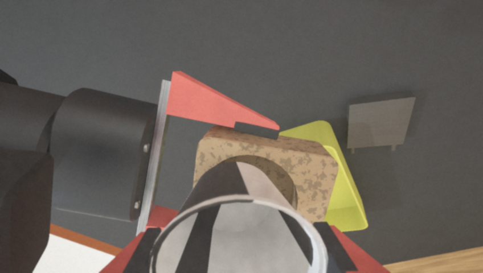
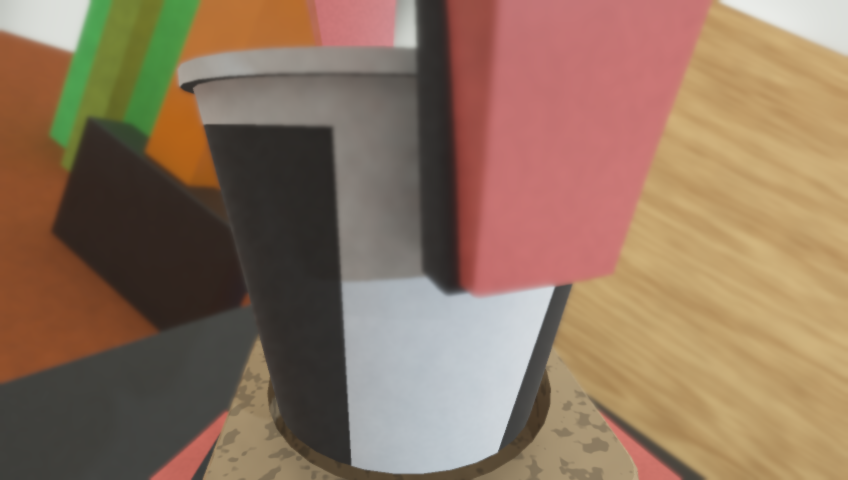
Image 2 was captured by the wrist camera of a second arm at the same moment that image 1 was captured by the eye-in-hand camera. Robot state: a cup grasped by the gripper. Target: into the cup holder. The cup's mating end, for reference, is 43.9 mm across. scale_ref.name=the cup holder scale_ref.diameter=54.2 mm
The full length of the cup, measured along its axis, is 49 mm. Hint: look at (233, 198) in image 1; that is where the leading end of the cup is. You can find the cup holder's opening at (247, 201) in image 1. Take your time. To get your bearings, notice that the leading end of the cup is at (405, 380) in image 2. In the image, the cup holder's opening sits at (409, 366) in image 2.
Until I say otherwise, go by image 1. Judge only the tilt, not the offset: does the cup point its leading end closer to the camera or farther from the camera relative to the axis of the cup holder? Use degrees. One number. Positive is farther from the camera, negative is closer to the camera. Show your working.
If it were straight, the cup would be seen about 30° from end-on
It's seen about 33° from end-on
Its rear end leans 33 - 30 = 3° farther from the camera, so its leading end points closer to the camera
=> -3
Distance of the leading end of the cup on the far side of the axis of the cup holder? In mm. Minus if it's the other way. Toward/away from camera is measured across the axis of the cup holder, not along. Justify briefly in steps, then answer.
Image 1: leading end at (233, 198), cup holder at (247, 201)
Image 2: leading end at (405, 380), cup holder at (409, 366)
Let g be the gap along the axis, d the offset away from image 1's camera, and s the offset to the right in image 1
s ≈ -7.8 mm
In image 1 it looks -0.5 mm out along the axis: 0.49 g + 0.87 d + 0.05 s = -0.5
In image 2 it looks -2.4 mm out along the axis: 0.79 g + 0.1 d + 0.61 s = -2.4
Solving: g = 3.2 mm, d = -1.9 mm
=> -1.9
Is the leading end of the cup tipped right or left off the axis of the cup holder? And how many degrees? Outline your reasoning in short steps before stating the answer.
Leading end at (233, 198)
30 mm back along its center line: (236, 238)
If it were straight, that would be at (227, 234)
The difference has a component of 9.5 px right
At about 2.37 px/mm, that's 9.5 / 2.37 = 4.0 mm
Its rear end leans asin(4.0 / 30) = 8° that way, so its leading end points left
=> 8° left
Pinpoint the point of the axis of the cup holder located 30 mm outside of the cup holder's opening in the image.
(245, 236)
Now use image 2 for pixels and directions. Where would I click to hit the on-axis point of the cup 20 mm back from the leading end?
(408, 274)
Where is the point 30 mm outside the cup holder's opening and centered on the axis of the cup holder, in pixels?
(410, 224)
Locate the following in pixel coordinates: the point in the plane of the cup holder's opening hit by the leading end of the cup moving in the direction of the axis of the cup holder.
(405, 394)
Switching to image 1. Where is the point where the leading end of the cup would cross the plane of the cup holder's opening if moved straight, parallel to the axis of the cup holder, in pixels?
(234, 196)
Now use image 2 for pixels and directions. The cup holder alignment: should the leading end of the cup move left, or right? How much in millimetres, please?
0.8 mm right
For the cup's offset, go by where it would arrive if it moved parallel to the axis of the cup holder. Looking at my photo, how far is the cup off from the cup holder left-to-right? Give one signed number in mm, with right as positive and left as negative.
-0.8 mm
